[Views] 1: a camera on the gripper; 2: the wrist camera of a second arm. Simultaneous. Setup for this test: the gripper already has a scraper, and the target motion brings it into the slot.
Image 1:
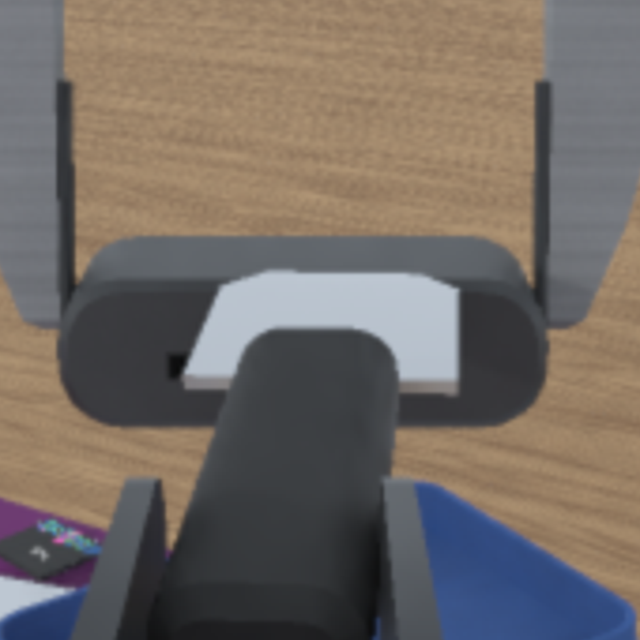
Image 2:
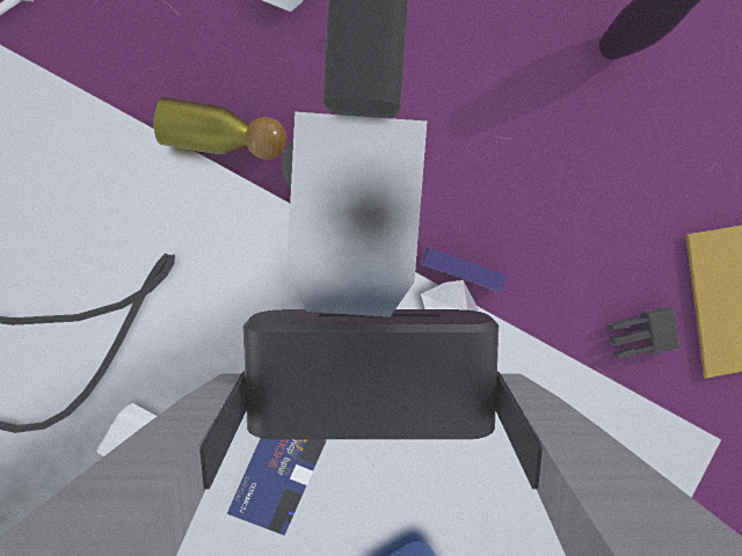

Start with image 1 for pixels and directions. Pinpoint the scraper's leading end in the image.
(343, 275)

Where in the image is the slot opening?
(286, 366)

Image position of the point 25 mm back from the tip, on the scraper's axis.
(330, 335)

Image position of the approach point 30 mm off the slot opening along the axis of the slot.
(282, 439)

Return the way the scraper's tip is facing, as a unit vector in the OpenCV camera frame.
[0.07, -0.29, 0.95]

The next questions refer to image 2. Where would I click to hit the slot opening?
(379, 315)

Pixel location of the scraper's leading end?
(348, 313)

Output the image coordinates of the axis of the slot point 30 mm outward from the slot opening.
(379, 191)

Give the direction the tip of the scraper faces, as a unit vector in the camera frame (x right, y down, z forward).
[-0.07, 0.99, 0.11]

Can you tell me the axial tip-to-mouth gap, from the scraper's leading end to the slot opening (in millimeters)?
3.1

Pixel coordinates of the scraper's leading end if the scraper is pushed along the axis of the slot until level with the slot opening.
(348, 327)

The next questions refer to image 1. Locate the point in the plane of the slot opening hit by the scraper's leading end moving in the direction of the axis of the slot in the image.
(343, 270)

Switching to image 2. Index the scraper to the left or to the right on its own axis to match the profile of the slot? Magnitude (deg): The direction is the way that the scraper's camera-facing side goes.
0°

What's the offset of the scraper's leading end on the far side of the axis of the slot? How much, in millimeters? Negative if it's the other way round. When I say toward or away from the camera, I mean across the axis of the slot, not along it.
-12.1

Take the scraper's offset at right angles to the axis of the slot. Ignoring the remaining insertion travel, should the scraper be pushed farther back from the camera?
Yes.

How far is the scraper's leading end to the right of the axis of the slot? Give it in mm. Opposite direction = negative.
-7.1

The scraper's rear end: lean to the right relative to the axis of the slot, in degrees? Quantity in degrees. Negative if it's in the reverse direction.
4

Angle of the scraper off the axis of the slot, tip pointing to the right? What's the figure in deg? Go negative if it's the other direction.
-4

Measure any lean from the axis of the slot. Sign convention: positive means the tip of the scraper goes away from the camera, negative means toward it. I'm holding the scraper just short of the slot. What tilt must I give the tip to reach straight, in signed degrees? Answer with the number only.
2

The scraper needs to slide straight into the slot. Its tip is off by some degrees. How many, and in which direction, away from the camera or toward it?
2 degrees, toward the camera.

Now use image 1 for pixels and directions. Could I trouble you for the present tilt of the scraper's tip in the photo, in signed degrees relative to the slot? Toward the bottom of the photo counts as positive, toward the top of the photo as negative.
-2°

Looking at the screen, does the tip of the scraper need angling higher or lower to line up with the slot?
Lower
